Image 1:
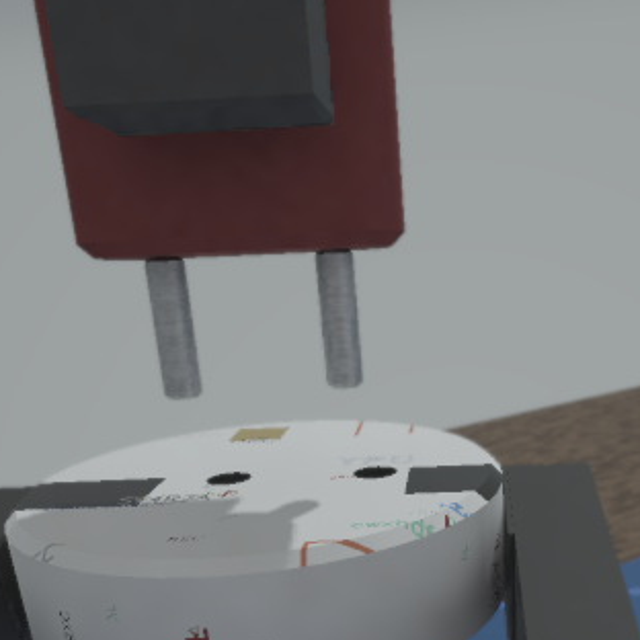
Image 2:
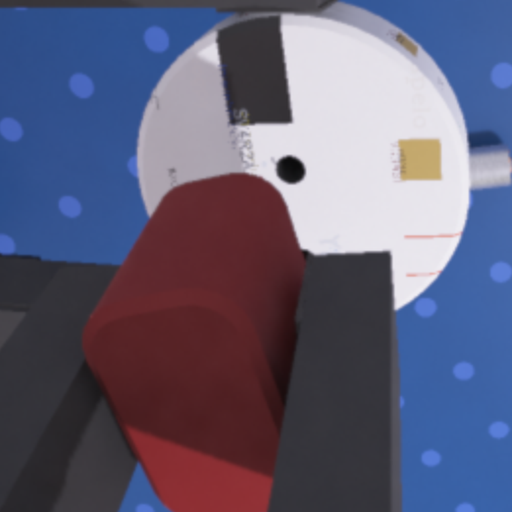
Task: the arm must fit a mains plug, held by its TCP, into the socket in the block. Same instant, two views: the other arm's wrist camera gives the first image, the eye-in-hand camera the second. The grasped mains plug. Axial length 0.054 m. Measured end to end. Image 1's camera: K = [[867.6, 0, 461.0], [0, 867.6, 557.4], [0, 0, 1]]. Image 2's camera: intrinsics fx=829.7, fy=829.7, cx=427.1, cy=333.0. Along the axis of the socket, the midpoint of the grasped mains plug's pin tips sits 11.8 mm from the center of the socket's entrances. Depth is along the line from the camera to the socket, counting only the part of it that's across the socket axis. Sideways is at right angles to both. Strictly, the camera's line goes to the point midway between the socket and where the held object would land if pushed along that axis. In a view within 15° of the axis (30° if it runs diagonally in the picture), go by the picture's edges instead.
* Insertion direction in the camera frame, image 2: [0.03, -0.53, 0.85]
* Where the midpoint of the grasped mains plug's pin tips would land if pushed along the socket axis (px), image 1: [278, 486]
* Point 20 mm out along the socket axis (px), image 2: [277, 265]

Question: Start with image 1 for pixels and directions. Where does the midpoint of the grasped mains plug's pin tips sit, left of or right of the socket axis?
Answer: Left

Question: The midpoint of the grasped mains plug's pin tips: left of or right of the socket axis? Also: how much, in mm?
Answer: Left, 3 mm
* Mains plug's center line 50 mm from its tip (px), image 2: [206, 401]
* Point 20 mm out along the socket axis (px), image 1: [283, 316]
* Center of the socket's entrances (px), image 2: [296, 217]

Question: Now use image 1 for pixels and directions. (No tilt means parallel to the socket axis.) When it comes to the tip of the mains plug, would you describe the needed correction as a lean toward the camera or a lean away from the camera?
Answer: Away

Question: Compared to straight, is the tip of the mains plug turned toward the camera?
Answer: Yes

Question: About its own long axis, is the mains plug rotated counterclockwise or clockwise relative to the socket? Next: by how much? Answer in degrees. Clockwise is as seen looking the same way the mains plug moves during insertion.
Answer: Counterclockwise, 9.2°

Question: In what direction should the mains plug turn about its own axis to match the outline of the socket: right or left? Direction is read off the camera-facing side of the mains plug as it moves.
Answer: Left
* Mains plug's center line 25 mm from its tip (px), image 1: [239, 164]
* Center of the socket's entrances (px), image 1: [302, 475]
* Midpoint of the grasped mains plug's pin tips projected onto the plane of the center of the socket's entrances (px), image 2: [272, 206]
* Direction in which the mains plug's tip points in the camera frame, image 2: [-0.04, -0.53, 0.85]
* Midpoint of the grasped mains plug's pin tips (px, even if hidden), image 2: [259, 233]
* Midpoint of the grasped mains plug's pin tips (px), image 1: [265, 392]

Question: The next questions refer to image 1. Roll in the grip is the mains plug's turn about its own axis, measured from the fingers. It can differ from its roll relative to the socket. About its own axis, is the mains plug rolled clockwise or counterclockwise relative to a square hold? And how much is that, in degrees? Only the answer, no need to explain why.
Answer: Counterclockwise, 9.2°

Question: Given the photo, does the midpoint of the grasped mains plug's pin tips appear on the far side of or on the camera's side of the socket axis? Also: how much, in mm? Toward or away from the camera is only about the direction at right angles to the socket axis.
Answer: Camera's side, 4 mm

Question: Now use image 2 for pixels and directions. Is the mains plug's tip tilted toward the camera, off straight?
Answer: No.

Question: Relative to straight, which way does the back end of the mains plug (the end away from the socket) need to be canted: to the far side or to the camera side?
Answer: Far side
